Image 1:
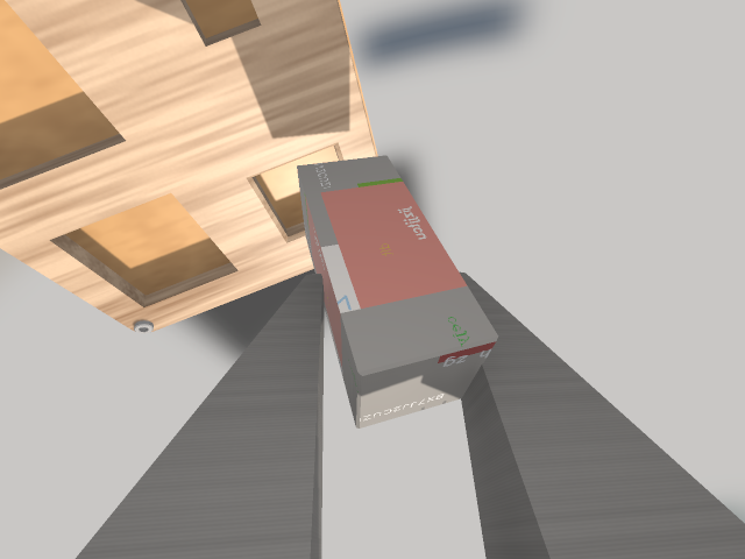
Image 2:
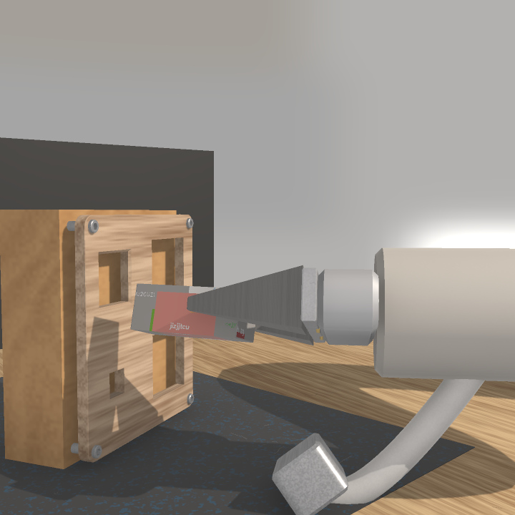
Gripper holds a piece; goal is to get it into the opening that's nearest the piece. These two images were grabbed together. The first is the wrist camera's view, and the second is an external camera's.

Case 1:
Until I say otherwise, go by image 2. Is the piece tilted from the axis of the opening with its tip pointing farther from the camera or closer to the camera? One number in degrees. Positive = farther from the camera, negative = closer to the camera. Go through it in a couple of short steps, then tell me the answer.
If it were straight, the piece would be seen about 59° from end-on
It's seen about 59° from end-on
Its back end leans 59 - 59 = 0°
=> 0
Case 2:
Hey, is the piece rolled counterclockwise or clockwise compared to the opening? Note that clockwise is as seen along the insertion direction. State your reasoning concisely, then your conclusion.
Across its tip, its midline runs from [142, 330] to [147, 288]
Matched to the opening, that would run from [145, 330] to [144, 288]
So it's rolled about 16° clockwise
=> Clockwise
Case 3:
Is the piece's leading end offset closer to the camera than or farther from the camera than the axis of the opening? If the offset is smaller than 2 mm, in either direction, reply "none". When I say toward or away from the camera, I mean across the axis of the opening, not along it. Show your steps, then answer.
Image 2: tip at [145, 309], opening at [115, 279]
Image 1: tip at [343, 197], opening at [309, 197]
Let g be the gap along the axis, d the offset away from image 2's camera, and s the offset downward in image 2
s ≈ 14.6 mm
In image 2 it looks 14.9 mm out along the axis: 0.83 g + 0.56 d - 0.01 s = 14.9
In image 1 it looks 8.4 mm across the axis (right is positive): -1.0 d + 0.03 s = 8.4
Solving: g = 23.5 mm, d = -8.0 mm
=> Closer
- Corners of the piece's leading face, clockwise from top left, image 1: [298, 166], [384, 156], [379, 222], [307, 234]
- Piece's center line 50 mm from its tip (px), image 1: [410, 363]
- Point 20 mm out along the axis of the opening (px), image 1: [321, 236]
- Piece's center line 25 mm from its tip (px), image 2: [190, 312]
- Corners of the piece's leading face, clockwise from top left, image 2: [136, 284], [158, 292], [152, 333], [130, 328]
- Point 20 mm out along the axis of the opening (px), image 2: [149, 280]
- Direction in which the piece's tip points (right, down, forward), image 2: [-0.93, -0.03, 0.37]
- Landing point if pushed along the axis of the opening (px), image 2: [104, 306]
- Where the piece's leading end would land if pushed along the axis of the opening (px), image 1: [324, 152]
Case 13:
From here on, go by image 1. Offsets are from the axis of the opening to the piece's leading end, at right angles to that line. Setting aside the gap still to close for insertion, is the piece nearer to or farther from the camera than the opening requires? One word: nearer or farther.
nearer
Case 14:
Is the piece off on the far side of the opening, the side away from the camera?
No
